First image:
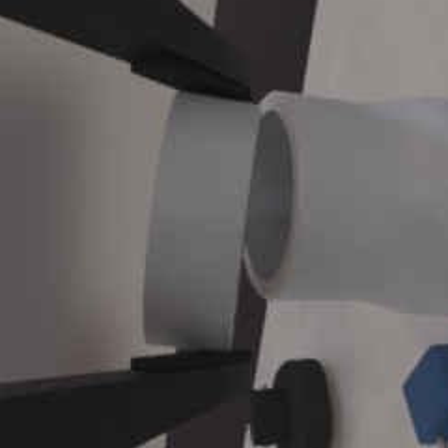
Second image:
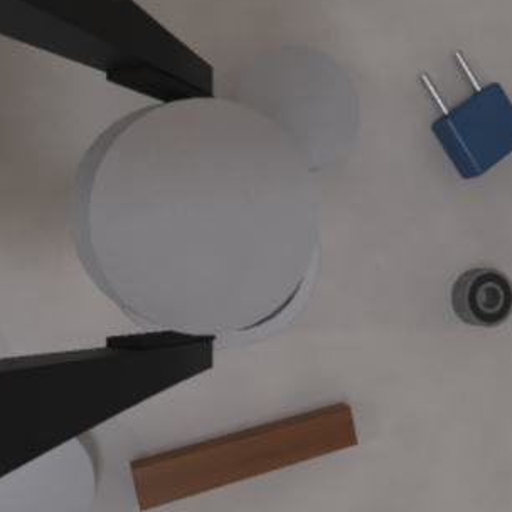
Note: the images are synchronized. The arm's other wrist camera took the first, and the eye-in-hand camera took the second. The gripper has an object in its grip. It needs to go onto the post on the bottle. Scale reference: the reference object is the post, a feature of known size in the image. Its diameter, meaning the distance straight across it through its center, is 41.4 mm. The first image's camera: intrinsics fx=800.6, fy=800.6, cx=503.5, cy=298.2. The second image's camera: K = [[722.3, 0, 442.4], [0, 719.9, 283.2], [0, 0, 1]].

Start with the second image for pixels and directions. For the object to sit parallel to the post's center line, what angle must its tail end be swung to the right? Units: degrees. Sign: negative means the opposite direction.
-15.0
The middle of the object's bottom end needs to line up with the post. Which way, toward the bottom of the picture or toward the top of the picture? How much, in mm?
7.7 mm down
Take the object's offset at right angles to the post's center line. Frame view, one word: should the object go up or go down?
down
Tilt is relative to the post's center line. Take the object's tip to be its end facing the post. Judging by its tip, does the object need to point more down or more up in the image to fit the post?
down
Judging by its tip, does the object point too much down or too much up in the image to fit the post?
up
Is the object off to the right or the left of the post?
It's off to the left.
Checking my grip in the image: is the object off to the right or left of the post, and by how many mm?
Left, 9.7 mm
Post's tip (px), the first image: [265, 196]
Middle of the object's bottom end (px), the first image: [246, 230]
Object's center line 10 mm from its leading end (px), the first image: [188, 221]
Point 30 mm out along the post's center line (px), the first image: [97, 184]
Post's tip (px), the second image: [231, 254]
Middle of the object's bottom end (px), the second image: [188, 215]
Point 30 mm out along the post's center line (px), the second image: [259, 248]
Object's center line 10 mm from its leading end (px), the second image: [208, 218]
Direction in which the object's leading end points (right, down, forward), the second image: [-0.65, -0.12, 0.75]
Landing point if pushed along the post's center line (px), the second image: [184, 218]
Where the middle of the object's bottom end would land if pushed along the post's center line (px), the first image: [281, 231]
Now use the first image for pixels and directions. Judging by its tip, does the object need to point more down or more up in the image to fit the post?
up
